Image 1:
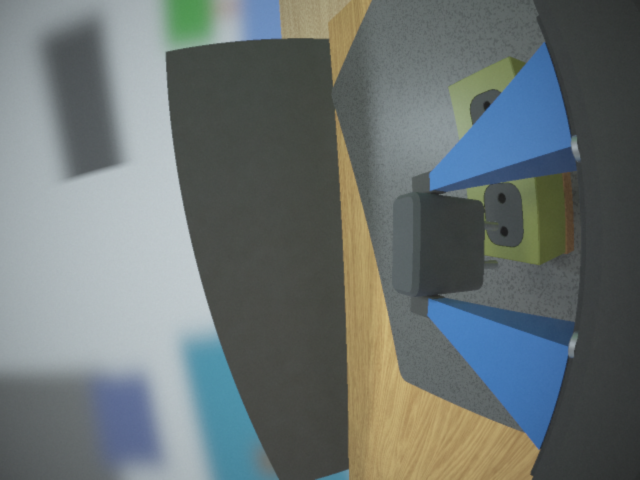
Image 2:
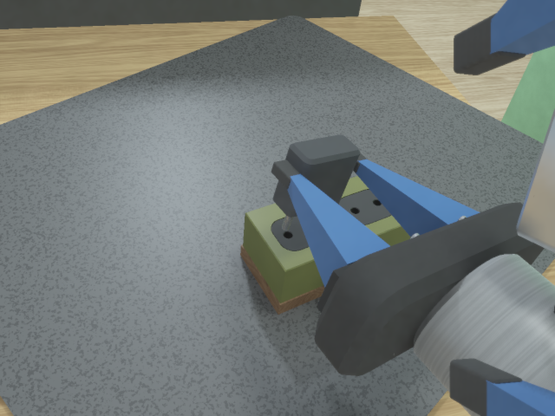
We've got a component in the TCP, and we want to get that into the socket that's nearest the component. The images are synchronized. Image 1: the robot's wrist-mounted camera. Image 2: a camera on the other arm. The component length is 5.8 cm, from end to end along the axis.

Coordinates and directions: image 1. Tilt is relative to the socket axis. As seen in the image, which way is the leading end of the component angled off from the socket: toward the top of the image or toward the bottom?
bottom
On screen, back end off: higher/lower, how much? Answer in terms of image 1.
Higher, 11°
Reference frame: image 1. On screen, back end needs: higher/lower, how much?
Lower, 11°
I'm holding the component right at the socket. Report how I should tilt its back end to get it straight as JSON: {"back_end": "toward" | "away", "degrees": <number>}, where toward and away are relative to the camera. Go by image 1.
{"back_end": "away", "degrees": 2}
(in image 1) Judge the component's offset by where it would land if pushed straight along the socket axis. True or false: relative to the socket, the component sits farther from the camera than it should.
False
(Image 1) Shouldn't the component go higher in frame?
Yes
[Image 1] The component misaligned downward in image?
Yes
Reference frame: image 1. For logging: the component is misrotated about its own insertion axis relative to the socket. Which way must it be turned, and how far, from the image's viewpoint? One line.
clockwise 5 degrees
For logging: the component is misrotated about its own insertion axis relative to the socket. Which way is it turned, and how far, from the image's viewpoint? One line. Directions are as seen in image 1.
counterclockwise 5 degrees
